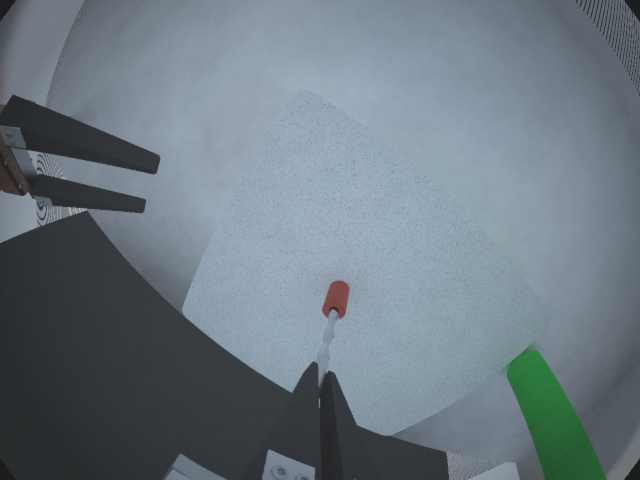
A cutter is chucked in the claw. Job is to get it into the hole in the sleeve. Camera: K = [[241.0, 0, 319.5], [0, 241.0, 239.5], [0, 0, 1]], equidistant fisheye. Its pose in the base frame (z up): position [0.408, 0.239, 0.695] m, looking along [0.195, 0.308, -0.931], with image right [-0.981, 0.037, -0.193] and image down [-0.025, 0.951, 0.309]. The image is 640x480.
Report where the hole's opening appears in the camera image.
(333, 310)

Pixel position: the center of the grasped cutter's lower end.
(335, 313)

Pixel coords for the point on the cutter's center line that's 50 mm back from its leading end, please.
(323, 355)

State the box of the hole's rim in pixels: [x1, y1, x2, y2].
[328, 306, 339, 315]

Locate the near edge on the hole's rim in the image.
(334, 306)

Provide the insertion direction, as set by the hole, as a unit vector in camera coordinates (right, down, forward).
[0.19, -0.31, 0.93]

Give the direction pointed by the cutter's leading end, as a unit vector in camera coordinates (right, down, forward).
[0.20, -0.34, 0.92]

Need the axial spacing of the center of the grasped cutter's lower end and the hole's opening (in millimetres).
7.7 mm

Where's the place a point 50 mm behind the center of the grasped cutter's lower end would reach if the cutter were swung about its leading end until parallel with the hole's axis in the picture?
(324, 353)

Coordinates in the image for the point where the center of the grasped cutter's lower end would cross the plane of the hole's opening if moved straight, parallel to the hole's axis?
(336, 308)

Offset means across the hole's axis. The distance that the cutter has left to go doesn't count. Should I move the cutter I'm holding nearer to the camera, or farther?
I should move it farther.

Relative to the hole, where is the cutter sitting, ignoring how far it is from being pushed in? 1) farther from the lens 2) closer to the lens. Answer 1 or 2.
2

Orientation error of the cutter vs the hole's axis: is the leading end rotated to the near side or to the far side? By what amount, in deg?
Near side, 2.0 degrees

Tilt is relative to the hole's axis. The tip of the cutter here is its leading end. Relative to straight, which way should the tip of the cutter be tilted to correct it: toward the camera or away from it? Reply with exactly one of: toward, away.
away

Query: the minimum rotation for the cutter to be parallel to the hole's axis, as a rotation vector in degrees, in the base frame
[2, -1, 0]

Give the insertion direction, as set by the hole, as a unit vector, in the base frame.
[0.00, 0.00, -1.00]

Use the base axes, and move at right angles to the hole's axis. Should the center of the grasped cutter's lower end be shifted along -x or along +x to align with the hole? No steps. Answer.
+x

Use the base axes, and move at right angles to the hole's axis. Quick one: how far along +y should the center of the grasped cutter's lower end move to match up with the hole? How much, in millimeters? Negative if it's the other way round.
+3.3
